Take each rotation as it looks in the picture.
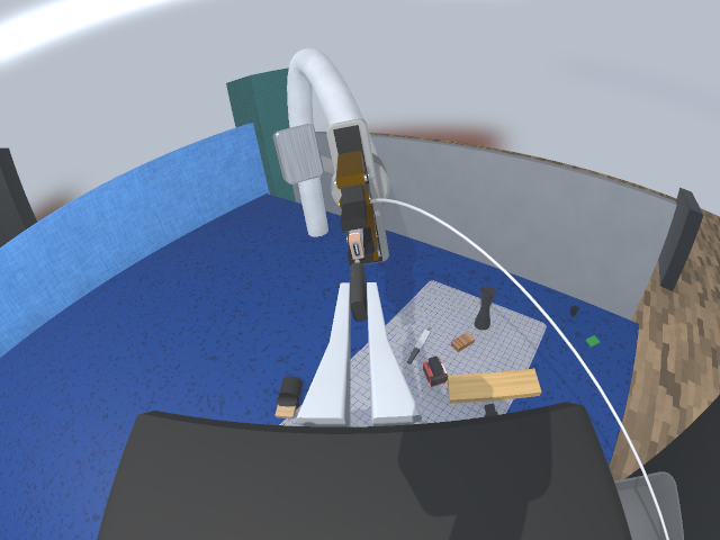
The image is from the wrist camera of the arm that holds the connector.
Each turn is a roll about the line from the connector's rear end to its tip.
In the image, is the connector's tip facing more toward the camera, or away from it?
away
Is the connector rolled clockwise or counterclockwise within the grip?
counterclockwise
